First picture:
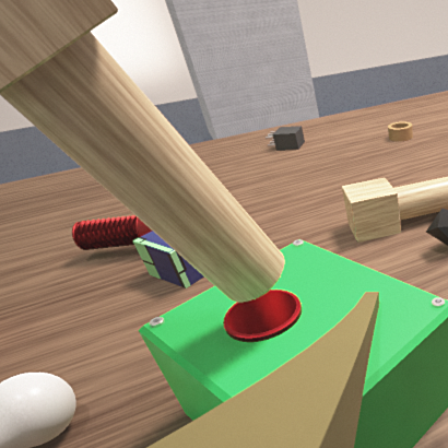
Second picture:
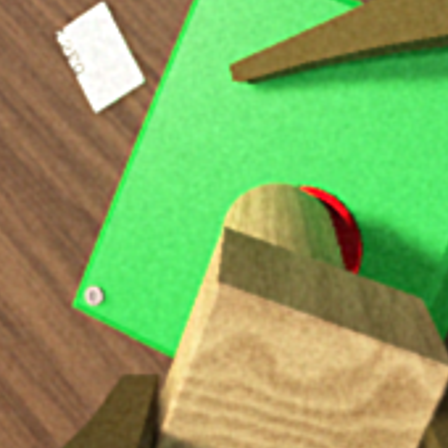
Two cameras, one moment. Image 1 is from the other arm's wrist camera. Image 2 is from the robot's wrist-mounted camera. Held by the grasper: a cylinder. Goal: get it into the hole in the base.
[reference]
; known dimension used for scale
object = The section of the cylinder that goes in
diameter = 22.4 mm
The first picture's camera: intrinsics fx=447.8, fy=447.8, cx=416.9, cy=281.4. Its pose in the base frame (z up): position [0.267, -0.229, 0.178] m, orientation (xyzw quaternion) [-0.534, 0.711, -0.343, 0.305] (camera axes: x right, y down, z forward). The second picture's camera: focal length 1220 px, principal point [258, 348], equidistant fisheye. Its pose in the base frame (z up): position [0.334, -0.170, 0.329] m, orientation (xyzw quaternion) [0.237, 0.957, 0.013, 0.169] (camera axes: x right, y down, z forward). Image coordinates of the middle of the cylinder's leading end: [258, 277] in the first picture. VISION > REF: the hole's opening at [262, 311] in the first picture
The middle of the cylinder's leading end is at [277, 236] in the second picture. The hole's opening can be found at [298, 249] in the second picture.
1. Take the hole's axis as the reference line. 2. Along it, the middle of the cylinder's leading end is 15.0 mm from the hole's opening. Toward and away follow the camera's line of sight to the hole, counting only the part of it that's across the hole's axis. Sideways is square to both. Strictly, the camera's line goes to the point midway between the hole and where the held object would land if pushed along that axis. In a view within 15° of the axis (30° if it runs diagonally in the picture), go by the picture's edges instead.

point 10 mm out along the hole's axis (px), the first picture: [254, 288]
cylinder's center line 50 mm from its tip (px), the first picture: [142, 159]
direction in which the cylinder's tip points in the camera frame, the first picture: [0.33, 0.59, 0.73]
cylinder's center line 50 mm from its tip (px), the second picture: [282, 302]
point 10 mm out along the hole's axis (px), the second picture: [284, 250]
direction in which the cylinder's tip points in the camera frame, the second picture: [0.00, -0.30, 0.95]
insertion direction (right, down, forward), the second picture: [0.32, -0.10, 0.94]
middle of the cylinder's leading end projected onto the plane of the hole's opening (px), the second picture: [298, 234]
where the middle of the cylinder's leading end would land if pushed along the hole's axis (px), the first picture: [269, 312]

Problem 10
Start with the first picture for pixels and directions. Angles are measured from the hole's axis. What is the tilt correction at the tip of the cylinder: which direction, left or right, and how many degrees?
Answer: Left, 21°

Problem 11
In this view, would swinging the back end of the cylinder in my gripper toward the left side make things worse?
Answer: Yes

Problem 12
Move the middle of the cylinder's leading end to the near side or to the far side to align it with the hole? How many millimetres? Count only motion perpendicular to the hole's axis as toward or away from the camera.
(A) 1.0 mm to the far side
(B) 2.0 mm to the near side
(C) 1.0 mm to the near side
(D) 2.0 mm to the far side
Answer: D

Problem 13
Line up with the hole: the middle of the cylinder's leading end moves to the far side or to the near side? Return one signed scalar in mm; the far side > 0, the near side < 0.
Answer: +2.0

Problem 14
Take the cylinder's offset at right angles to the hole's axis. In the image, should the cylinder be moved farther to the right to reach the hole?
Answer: No

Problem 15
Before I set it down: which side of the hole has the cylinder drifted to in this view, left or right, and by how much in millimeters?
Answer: Right, 2.3 millimeters

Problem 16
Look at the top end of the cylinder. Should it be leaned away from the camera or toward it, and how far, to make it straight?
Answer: Away from the camera, 7 degrees

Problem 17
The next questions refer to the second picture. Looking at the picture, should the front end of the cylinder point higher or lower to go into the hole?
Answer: lower

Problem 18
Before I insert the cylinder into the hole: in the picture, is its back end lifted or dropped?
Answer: Dropped
